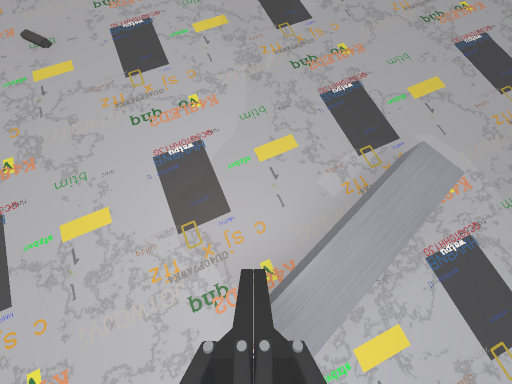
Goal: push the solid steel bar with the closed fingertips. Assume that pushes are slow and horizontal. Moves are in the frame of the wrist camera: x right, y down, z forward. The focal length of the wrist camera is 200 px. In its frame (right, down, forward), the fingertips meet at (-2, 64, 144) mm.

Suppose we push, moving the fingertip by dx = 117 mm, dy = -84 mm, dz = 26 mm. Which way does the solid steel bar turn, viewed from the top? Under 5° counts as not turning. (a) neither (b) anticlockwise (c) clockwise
a
